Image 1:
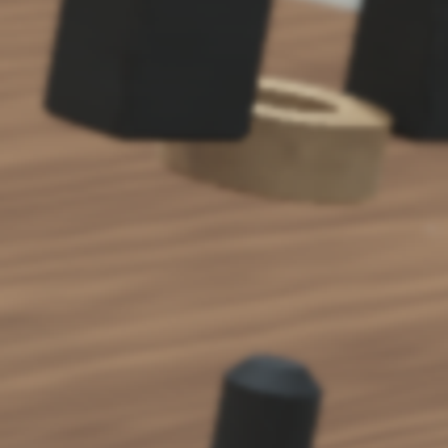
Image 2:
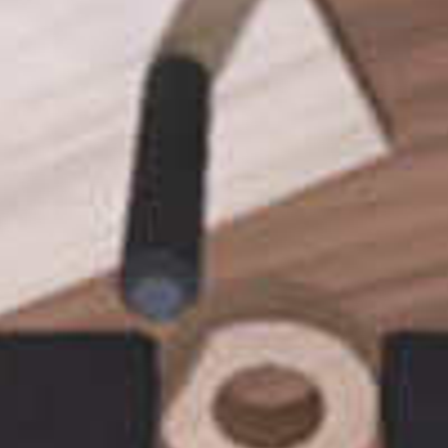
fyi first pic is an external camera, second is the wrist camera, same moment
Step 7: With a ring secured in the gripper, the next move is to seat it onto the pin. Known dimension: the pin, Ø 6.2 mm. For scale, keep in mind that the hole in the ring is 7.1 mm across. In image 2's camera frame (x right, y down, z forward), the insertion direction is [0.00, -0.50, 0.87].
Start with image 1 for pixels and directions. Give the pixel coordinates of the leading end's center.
[266, 178]
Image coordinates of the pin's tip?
[277, 361]
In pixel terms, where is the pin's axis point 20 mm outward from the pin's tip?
[337, 40]
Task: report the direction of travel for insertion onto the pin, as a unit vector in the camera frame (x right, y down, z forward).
[-0.16, 0.96, 0.22]
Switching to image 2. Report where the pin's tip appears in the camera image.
[157, 297]
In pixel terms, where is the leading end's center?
[268, 361]
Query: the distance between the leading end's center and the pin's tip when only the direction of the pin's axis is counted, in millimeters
12.4 mm
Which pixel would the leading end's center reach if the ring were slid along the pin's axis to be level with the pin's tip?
[268, 251]
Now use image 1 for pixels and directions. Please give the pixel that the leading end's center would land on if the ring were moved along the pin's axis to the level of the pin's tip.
[228, 381]
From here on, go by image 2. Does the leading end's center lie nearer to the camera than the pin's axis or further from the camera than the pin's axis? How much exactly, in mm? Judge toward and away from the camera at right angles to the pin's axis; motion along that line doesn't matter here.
nearer, 4.4 mm
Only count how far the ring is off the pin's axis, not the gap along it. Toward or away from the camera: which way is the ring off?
Toward the camera
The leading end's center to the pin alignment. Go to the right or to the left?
left
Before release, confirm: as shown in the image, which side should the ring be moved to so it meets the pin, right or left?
Left
